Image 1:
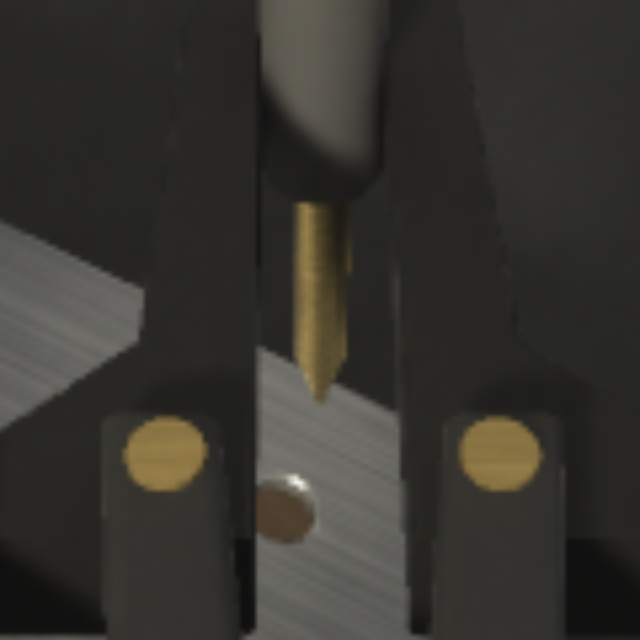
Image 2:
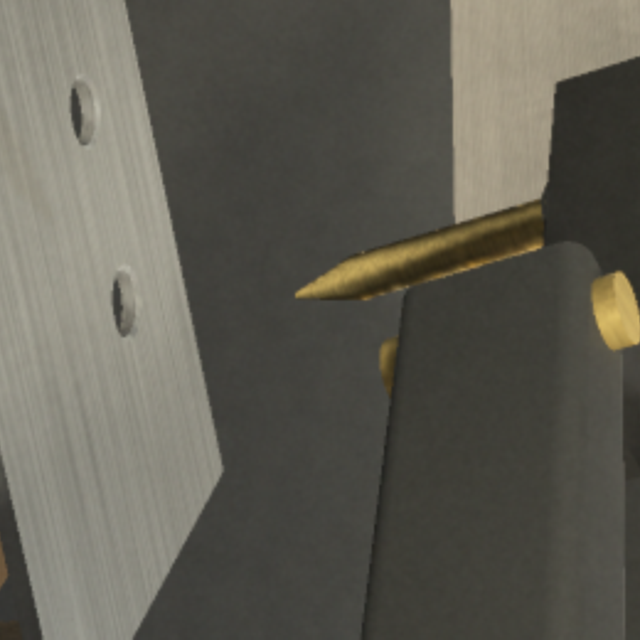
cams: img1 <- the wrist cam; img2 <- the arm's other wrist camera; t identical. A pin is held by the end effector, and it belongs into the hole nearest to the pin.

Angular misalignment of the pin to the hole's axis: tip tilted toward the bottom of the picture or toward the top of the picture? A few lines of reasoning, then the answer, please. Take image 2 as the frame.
Tip at (296, 295)
20 mm back along its center line: (502, 234)
If it were straight, that would be at (516, 267)
The difference has a component of 34.8 px toward the top of the picture
At about 11.78 px/mm, that's 34.8 / 11.78 = 3.0 mm
Its tail end leans asin(3.0 / 20) = 9° that way, so its tip points toward the bottom of the picture
Answer: Down
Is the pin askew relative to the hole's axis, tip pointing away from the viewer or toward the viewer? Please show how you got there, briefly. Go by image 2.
If it were straight, the pin would be seen about 73° from end-on
It's seen about 65° from end-on
Its tail end leans 73 - 65 = 8° toward the viewer, so its tip points away from the viewer
Answer: Away
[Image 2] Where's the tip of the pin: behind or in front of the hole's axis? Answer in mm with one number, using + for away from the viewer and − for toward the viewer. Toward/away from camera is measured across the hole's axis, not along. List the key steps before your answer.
Image 2: tip at (296, 295), hole at (126, 302)
Image 1: tip at (319, 401), hole at (281, 507)
Let g be the gap along the axis, d the offset away from image 2's camera, and s the offset downward in image 2
s ≈ 1.3 mm
In image 2 it looks 14.6 mm out along the axis: 0.93 g + 0.37 d = 14.6
In image 1 it looks 0.4 mm across the axis (right is positive): 0.5 d + 0.86 s = 0.4
Solving: g = 16.3 mm, d = -1.4 mm
Answer: -1.4
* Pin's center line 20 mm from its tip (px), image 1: (321, 223)
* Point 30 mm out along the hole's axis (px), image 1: (357, 266)
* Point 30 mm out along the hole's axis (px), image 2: (448, 261)
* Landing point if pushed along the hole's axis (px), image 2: (121, 318)
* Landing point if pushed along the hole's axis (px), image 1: (279, 528)
